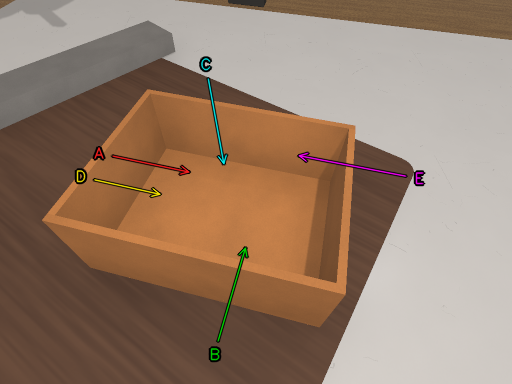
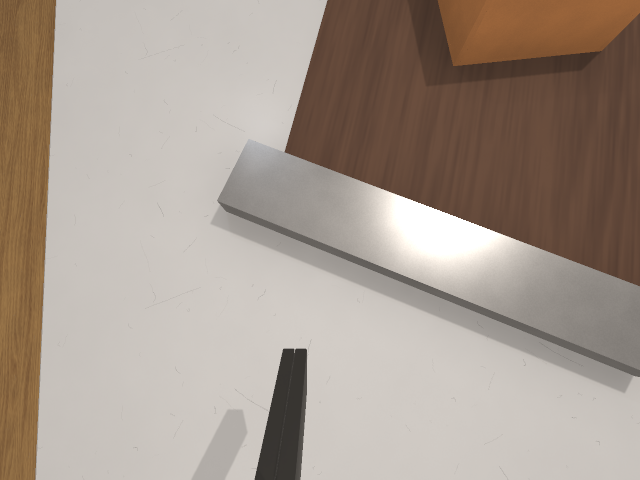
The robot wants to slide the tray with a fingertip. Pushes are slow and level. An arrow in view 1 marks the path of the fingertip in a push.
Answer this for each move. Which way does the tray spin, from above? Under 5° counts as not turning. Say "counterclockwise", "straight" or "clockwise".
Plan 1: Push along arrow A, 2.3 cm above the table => clockwise
